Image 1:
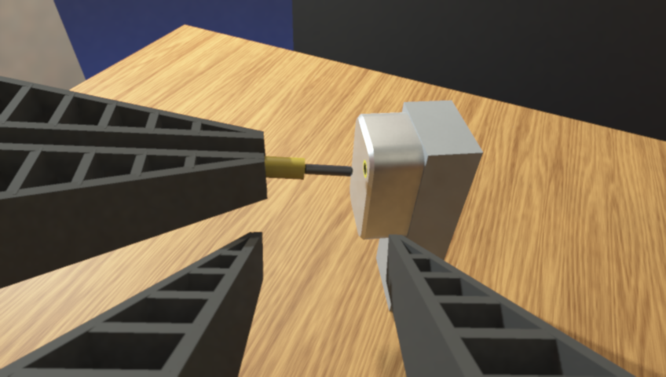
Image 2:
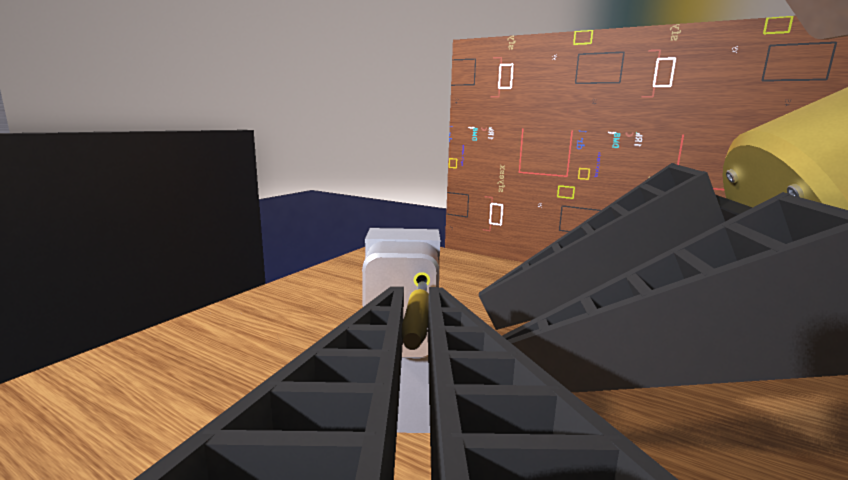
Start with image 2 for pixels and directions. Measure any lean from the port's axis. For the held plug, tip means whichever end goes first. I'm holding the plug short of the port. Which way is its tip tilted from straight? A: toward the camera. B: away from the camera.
B

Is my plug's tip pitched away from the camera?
Yes.

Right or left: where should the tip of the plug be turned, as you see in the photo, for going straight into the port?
left

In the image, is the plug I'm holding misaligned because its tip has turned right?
Yes

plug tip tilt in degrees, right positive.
3.3
